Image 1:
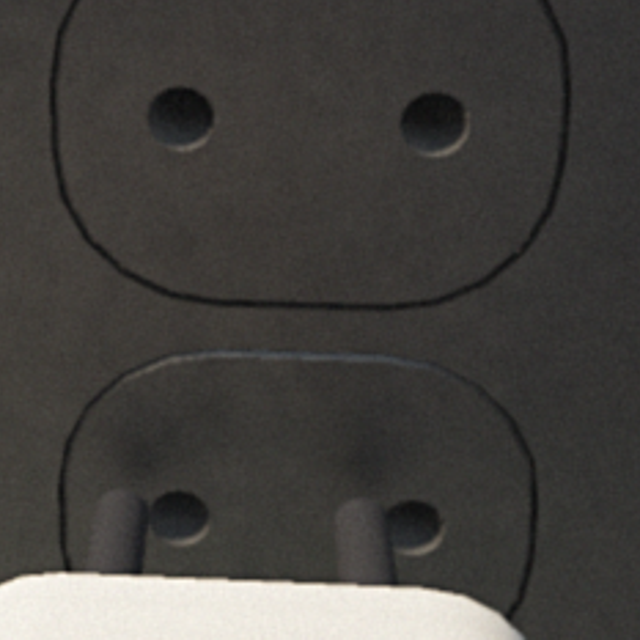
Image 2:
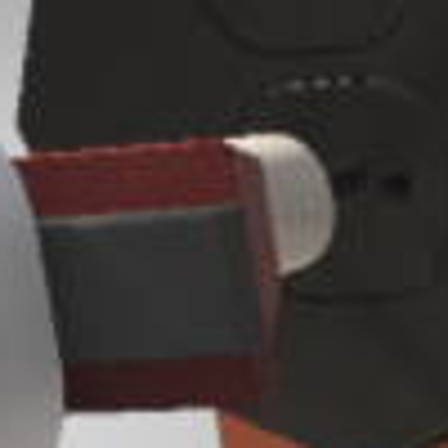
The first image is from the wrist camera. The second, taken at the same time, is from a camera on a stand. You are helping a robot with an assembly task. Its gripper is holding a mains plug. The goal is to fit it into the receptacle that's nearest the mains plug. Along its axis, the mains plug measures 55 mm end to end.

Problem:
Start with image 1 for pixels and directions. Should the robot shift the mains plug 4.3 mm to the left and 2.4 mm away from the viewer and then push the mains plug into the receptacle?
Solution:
No. That move goes the wrong way. Shift the mains plug 4.3 mm to the right and 2.4 mm away from the viewer. Then guide it straight in.
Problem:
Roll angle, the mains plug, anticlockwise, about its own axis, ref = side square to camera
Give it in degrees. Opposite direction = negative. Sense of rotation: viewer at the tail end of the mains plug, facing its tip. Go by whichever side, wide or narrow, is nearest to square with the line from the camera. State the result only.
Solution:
0
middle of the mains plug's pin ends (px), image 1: [241, 513]
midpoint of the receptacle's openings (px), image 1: [295, 522]
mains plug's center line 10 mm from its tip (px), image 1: [240, 598]
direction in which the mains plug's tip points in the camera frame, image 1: [0.06, -0.26, 0.96]
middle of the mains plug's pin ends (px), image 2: [303, 179]
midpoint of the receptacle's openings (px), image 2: [341, 190]
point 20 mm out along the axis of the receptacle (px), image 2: [253, 218]
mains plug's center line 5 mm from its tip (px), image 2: [282, 186]
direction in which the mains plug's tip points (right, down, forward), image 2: [0.58, -0.23, 0.78]
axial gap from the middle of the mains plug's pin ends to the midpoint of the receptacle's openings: 2.3 mm
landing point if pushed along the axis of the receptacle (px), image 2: [313, 176]
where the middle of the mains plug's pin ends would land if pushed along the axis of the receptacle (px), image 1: [241, 496]
